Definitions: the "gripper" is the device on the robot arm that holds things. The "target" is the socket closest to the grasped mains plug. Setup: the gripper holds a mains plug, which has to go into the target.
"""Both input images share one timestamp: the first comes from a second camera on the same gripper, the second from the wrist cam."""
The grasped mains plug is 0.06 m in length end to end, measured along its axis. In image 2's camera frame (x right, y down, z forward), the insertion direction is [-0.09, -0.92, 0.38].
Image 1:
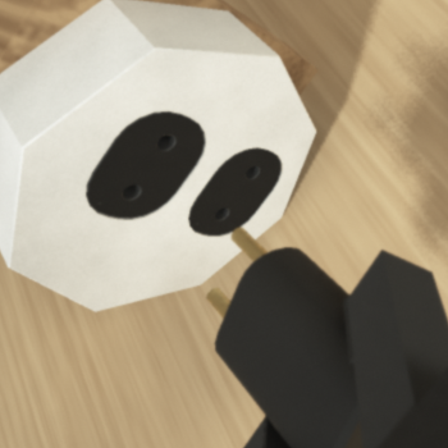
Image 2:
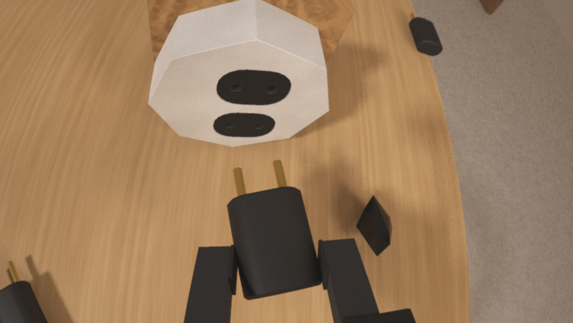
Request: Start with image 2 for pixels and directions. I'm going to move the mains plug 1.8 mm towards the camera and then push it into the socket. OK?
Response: No. Swing the mains plug's tail end 7° left and 2° away from the camera, pivoting on its leading end. Roll it 13° clockwise, as seen from its tail end. Then make that move, and guide it straight in.
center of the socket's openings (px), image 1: [148, 168]
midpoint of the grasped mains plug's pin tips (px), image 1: [224, 263]
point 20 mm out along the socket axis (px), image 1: [180, 209]
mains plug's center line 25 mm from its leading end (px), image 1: [279, 323]
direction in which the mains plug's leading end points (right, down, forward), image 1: [-0.64, -0.50, 0.58]
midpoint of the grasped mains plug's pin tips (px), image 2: [257, 165]
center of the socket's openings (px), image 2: [253, 89]
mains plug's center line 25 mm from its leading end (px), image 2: [267, 215]
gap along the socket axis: 42.3 mm
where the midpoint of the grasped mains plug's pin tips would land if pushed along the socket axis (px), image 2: [253, 91]
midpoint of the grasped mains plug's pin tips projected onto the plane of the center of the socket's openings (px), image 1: [153, 169]

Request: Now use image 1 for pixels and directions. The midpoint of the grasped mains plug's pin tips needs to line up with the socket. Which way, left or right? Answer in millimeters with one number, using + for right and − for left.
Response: -0.8

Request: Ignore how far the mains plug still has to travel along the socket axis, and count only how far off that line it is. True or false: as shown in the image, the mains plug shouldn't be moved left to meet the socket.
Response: False

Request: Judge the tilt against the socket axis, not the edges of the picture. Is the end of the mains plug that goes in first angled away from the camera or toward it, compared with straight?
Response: away

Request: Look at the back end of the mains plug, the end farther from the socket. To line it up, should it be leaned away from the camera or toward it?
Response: Away
